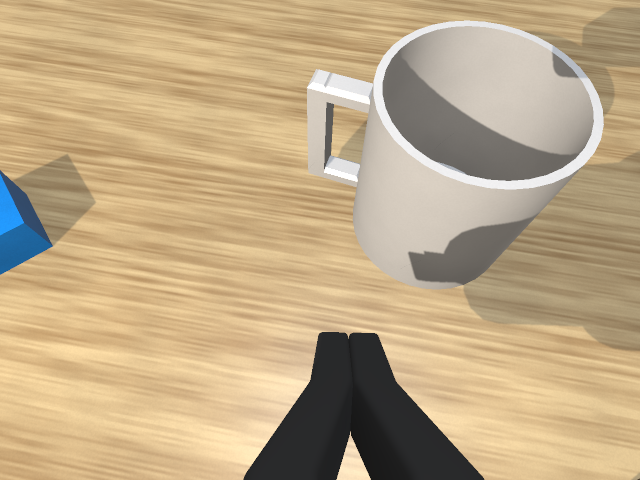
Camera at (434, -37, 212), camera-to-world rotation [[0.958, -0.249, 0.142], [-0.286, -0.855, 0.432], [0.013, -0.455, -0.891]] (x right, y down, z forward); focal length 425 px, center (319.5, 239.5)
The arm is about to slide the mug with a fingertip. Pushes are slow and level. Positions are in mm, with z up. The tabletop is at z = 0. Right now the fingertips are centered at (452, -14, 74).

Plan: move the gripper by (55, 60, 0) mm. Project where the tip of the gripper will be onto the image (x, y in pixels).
(431, 172)

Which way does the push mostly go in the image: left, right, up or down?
up

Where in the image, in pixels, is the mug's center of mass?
(434, 175)

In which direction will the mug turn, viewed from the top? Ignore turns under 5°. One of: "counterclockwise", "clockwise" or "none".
none

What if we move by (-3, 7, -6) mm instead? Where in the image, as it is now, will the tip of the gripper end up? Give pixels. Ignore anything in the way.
(331, 345)

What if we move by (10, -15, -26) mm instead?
(381, 408)

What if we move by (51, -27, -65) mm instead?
(464, 416)

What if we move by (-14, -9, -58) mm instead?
(313, 417)

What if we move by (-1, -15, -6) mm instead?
(357, 413)

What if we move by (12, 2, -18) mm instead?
(374, 354)

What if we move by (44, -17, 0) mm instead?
(495, 373)

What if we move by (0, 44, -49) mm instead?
(310, 289)
